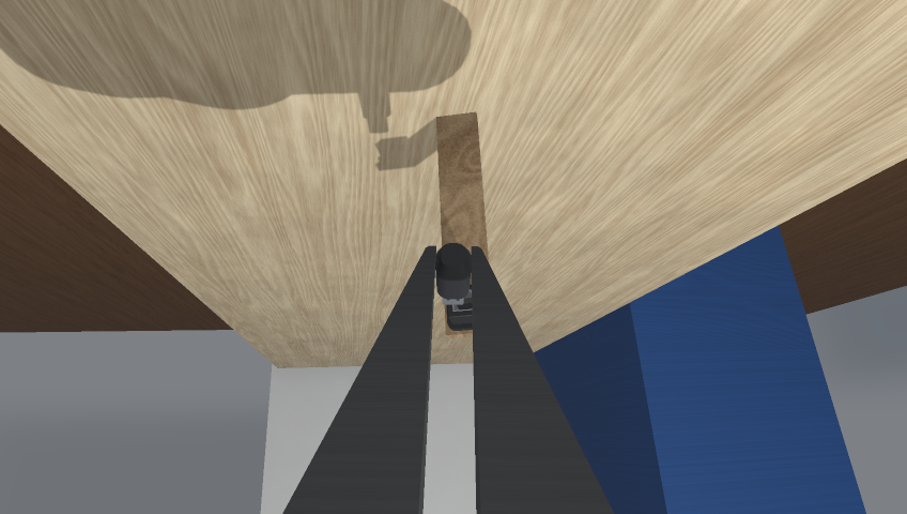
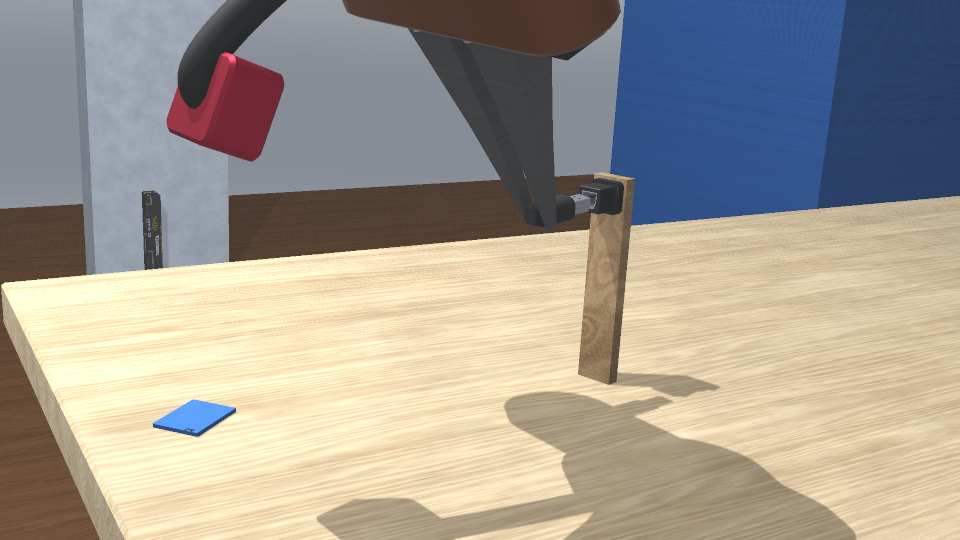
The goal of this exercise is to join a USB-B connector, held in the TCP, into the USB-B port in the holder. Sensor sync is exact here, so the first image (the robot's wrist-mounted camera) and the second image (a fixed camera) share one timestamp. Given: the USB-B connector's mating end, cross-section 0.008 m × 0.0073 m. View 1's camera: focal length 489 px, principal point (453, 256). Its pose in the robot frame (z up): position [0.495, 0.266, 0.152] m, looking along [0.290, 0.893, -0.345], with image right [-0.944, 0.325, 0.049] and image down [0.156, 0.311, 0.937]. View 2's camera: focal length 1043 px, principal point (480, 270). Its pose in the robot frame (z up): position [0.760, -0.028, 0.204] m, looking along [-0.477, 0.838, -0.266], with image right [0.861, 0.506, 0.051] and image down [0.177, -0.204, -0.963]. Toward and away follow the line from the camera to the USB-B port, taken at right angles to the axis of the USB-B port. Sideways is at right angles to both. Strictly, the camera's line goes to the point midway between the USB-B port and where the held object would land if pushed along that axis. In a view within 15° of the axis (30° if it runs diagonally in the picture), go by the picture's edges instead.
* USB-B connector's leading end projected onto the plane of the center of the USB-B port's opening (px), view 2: (594, 201)
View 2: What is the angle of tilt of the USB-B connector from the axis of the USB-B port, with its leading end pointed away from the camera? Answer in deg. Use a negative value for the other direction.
-9
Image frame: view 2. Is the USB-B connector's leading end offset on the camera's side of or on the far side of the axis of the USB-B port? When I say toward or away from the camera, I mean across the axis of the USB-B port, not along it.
camera's side
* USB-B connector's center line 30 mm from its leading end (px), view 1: (453, 263)
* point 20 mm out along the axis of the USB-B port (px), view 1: (457, 286)
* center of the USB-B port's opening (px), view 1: (463, 300)
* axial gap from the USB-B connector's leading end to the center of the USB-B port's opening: 8 mm
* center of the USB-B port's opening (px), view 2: (588, 199)
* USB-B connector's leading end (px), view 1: (452, 295)
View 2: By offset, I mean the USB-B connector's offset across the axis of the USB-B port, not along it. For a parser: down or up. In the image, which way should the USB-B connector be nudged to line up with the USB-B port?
up
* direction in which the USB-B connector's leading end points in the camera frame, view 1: [-0.01, 0.43, 0.90]
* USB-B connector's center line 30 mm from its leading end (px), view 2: (540, 214)
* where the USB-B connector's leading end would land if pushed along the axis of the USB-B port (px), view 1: (455, 301)
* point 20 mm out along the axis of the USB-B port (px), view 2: (564, 204)
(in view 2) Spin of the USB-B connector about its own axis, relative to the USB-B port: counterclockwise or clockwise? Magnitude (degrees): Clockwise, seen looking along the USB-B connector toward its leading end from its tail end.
clockwise, 3 degrees
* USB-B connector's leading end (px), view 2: (584, 202)
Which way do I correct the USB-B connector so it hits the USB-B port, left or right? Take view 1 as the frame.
right
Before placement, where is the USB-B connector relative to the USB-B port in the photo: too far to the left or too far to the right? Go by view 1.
It's too far to the left.
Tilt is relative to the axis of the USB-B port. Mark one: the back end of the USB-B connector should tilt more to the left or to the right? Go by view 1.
left
